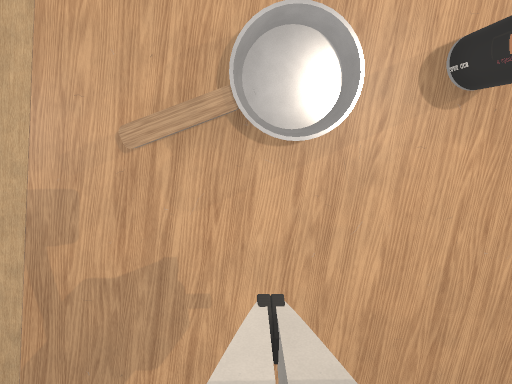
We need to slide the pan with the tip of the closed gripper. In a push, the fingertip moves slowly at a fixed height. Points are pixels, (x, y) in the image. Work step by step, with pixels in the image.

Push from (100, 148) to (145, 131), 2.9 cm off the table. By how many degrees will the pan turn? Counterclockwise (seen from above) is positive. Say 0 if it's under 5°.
Center of mass: (283, 80)
Looking along the push, its line passes 0.1 cm right of the center of mass.
That leaves almost no lever to turn it.
Answer: 0
